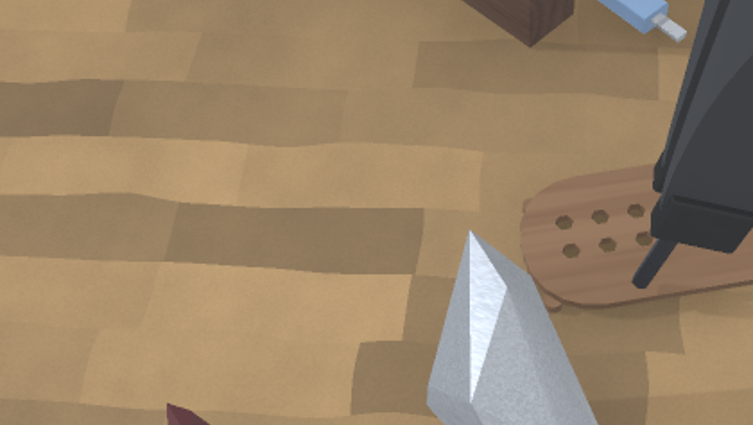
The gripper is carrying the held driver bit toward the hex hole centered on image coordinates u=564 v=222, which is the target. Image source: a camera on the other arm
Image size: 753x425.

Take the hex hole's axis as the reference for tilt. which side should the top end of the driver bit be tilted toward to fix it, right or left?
left

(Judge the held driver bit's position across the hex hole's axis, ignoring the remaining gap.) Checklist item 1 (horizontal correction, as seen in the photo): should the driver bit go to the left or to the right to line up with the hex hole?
Left

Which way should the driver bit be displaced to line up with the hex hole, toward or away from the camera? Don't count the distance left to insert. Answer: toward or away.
away

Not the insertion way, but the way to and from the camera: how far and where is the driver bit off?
18.6 mm too close to the camera

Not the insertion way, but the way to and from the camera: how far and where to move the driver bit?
18.6 mm farther from the camera
